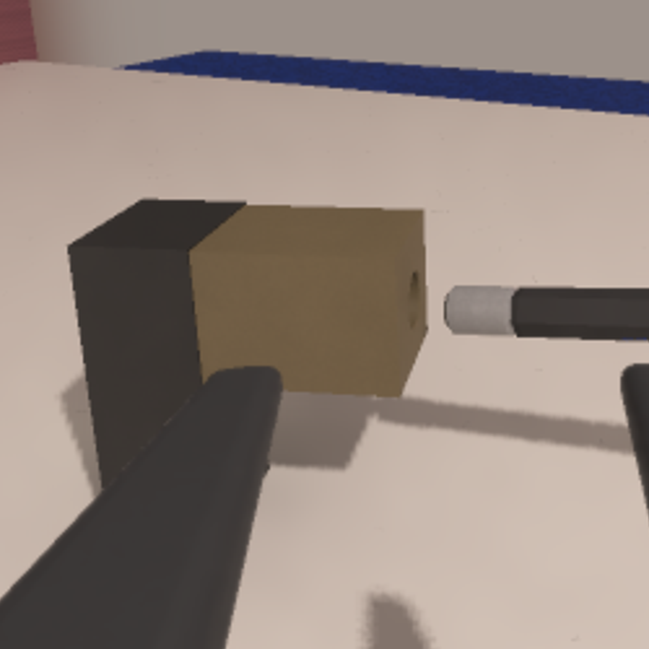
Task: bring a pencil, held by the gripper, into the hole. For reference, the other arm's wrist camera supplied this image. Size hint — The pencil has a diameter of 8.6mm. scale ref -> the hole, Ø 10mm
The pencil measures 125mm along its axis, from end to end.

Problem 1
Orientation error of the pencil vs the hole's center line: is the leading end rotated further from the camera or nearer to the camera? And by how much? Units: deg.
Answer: 13 deg further

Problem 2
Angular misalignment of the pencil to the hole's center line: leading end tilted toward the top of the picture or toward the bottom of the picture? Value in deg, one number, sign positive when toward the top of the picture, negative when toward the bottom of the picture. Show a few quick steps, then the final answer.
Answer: Leading end at (450, 309)
30 mm back along its center line: (619, 314)
If it were straight, that would be at (622, 317)
The difference has a component of 3.0 px toward the top of the picture
At about 6.02 px/mm, that's 3.0 / 6.02 = 0.5 mm
Its rear end leans asin(0.5 / 30) = 1° that way, so its leading end points toward the bottom of the picture
Final answer: -1

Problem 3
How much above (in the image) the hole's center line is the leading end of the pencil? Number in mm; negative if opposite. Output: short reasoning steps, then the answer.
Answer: Leading end at (450, 309), hole at (414, 300)
Gap along the axis ≈ 6.0 mm
Pushed straight in, it lands at (417, 308)
Its miss has a component of 8.0 px toward the bottom of the picture
Scale that way ≈ 5.74 px/mm
Offset = 8.0 / 5.74 = 1.4 mm
Final answer: -1.4
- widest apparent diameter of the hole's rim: 57 px
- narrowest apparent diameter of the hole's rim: 11 px
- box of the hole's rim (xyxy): [409, 271, 420, 329]
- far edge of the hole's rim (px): (420, 300)
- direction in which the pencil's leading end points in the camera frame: [-0.93, 0.04, 0.36]
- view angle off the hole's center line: 79 deg
